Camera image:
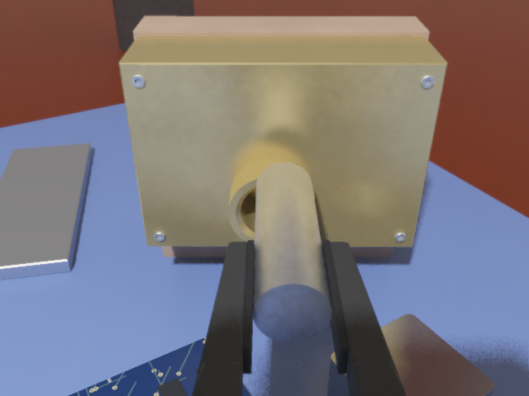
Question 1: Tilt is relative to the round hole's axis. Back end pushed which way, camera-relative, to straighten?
Away from the camera.
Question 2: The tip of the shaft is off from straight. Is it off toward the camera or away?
away
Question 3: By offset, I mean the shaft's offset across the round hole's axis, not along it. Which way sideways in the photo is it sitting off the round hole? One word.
right
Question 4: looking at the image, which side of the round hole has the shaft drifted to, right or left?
right
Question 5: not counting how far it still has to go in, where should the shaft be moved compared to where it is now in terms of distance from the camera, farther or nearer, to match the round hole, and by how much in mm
farther, 11 mm
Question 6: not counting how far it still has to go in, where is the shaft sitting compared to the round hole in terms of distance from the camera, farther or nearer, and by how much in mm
nearer, 11 mm
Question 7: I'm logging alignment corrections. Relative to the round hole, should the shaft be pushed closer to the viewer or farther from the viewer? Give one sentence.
It should be pushed farther from the viewer.
